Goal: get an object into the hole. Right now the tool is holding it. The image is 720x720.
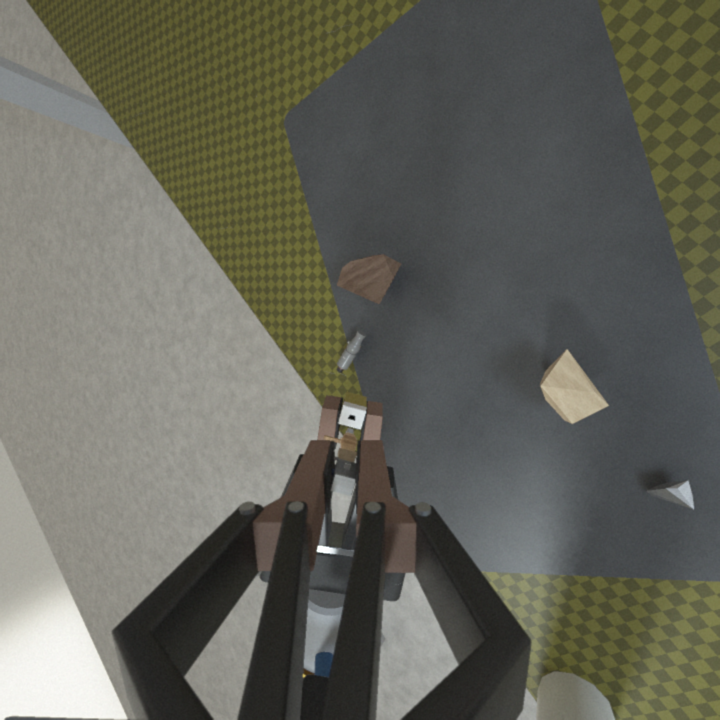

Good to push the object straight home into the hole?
Yes. It's lined up and straight, so push it straight in.
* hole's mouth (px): [352, 417]
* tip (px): [350, 430]
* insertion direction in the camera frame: [0.04, -0.26, 0.96]
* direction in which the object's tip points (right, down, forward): [0.04, -0.26, 0.96]
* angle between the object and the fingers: 1 deg
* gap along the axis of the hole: 17.1 mm
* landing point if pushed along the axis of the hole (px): [352, 417]
